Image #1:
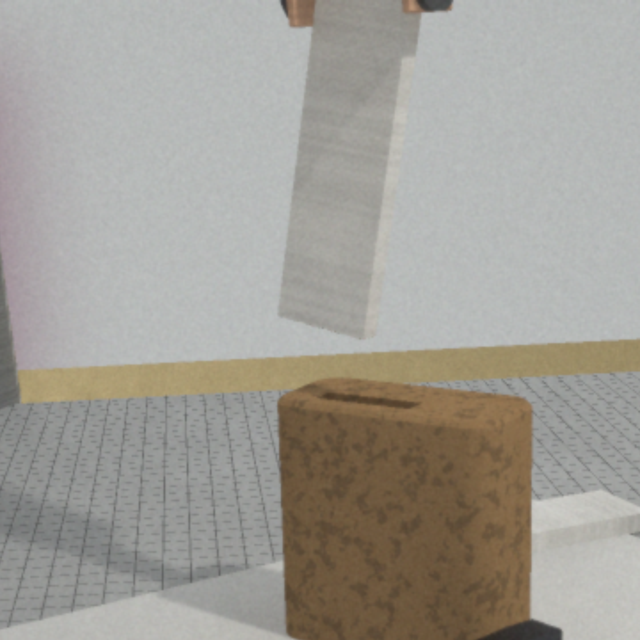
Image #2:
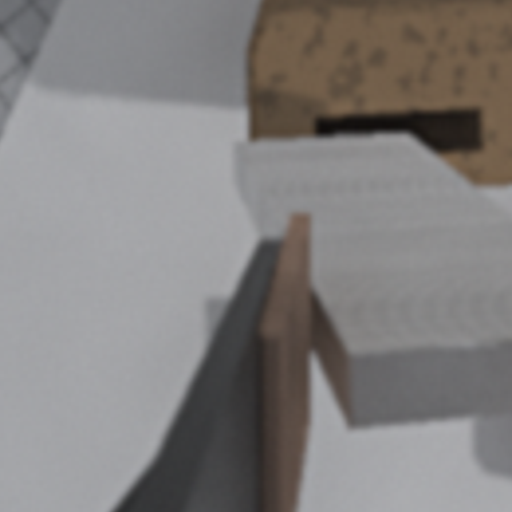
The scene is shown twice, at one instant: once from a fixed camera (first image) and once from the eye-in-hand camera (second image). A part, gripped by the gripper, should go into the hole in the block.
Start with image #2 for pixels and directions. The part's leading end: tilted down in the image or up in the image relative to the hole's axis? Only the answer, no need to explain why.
Down

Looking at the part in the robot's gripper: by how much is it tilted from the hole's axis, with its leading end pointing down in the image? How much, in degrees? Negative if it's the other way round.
3

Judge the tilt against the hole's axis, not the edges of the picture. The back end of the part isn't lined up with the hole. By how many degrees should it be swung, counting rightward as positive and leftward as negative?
-9°

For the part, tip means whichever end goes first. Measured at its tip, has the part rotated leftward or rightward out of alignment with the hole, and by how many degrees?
Leftward, 9°
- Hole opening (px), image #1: [367, 400]
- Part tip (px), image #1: [325, 326]
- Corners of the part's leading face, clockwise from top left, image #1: [277, 316], [290, 313], [375, 337], [362, 340]
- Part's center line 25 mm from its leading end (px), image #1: [338, 231]
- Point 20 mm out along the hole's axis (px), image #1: [366, 323]
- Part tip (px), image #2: [322, 157]
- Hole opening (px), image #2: [398, 134]
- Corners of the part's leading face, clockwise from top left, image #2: [234, 141], [407, 132], [407, 173], [234, 183]
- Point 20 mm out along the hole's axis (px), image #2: [406, 164]
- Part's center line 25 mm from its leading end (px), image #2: [351, 193]
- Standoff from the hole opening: 18.1 mm
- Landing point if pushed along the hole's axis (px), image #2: [321, 130]
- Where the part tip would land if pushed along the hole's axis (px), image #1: [327, 394]

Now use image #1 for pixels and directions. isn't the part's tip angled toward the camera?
no

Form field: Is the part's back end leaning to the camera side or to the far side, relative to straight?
The back end leans 2° to the camera side.
